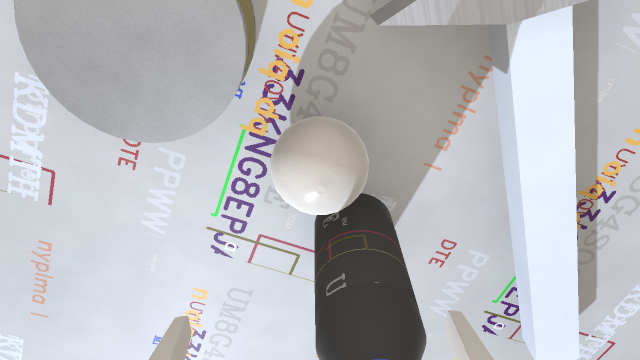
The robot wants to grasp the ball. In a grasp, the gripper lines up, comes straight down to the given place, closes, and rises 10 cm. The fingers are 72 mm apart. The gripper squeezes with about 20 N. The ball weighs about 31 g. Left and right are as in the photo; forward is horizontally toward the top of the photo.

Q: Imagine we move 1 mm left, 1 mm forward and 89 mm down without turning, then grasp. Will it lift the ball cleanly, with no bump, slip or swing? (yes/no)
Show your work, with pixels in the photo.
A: Open fingertips: [235, 175] and [391, 172]
Their height above the table: 29 mm
Way in: clear.
The fingers overlap it by 18 mm from their tips.
Width at the pads: 44 mm
Once gripped, the pads press on it about 10° from head-on.
Weight: about 31 g
Center of mass: [319, 165], 2 mm horizontally from the middle of where it's gripped
The pads can hold that.
Answer: yes
